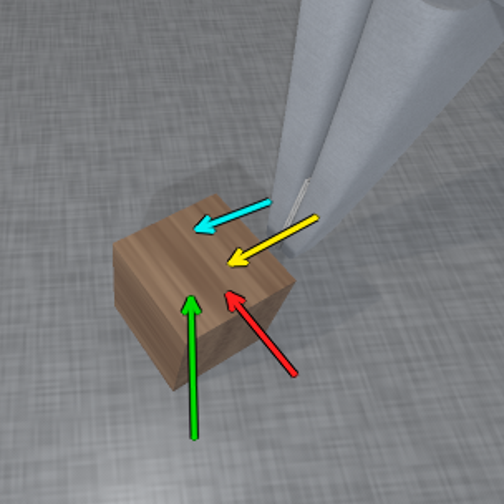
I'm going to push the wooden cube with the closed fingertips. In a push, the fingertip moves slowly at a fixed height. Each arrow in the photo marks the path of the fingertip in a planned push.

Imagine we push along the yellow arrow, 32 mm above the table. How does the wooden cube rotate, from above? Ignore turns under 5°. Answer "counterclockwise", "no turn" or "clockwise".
no turn
